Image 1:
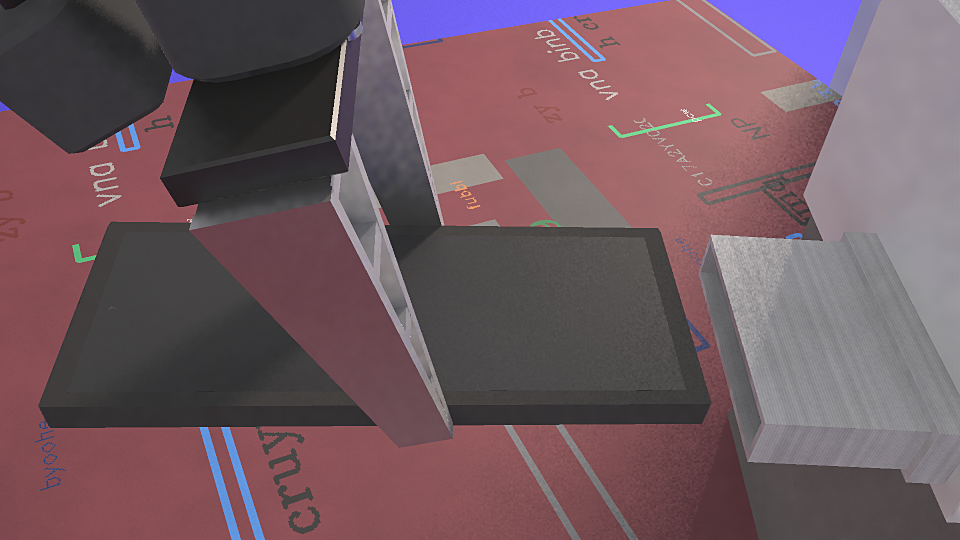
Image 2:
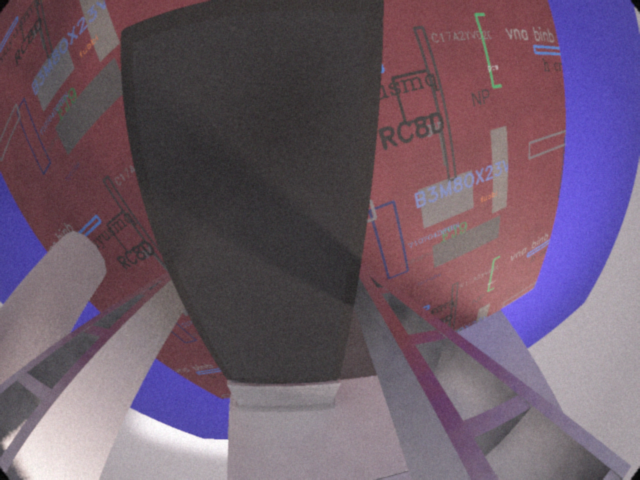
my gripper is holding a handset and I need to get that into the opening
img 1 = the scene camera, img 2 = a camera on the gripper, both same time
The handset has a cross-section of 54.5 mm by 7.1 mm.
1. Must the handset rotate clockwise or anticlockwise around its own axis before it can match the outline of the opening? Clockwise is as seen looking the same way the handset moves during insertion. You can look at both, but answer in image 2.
Anticlockwise
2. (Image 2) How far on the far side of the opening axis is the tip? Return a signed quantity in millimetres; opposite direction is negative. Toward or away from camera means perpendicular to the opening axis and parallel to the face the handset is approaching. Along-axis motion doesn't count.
-6.4
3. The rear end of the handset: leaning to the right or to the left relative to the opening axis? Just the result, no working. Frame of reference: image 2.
Left
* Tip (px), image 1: (681, 317)
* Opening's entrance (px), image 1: (727, 338)
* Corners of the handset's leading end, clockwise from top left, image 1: (660, 232), (711, 403), (705, 418), (656, 248)
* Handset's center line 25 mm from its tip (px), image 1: (575, 317)
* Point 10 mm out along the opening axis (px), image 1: (686, 336)
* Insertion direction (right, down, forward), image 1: [1.00, 0.05, 0.03]
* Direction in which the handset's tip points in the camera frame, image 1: [1.00, 0.01, 0.08]
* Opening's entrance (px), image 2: (283, 375)
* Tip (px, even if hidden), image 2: (282, 376)
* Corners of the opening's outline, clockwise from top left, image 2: (231, 366), (334, 364), (337, 380), (230, 382)
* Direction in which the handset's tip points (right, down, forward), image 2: [-0.02, 0.83, 0.55]
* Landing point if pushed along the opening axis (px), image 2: (283, 385)
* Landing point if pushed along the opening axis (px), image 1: (734, 320)
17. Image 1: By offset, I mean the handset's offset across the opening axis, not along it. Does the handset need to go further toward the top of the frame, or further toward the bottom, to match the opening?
Further toward the bottom
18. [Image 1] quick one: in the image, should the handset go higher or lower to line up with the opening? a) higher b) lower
b
